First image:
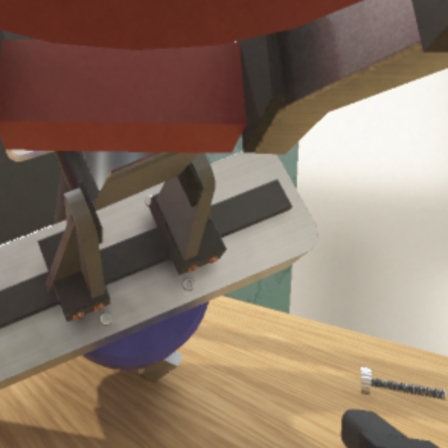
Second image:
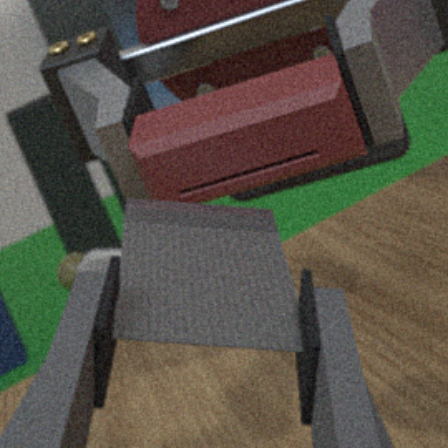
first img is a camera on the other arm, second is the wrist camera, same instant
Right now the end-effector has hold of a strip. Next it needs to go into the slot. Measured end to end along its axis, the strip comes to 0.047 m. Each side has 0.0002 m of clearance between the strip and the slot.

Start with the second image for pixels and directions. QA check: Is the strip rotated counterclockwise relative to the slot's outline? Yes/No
No
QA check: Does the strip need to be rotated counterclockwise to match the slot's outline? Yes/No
Yes
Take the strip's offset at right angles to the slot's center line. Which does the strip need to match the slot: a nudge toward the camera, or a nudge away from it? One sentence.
It needs a nudge toward the camera.
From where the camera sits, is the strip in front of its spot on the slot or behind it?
behind
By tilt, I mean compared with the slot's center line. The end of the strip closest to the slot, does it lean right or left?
It leans left.
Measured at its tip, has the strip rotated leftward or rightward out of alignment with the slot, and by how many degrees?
Leftward, 5°
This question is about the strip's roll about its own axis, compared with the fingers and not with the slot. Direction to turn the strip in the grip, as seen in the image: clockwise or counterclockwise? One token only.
counterclockwise
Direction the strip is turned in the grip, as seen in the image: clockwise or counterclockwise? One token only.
clockwise
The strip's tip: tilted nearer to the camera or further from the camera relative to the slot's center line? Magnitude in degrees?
8 deg further
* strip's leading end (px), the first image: (170, 147)
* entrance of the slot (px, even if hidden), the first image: (124, 134)
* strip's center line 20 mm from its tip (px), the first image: (152, 170)
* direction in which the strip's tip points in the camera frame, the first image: [0.12, -0.33, -0.94]
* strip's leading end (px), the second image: (199, 204)
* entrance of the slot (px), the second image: (247, 173)
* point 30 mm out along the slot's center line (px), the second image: (248, 265)
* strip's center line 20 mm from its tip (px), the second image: (204, 253)
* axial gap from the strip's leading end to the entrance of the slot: 5.9 mm
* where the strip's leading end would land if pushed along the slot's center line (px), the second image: (200, 188)
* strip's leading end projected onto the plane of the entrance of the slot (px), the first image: (173, 136)
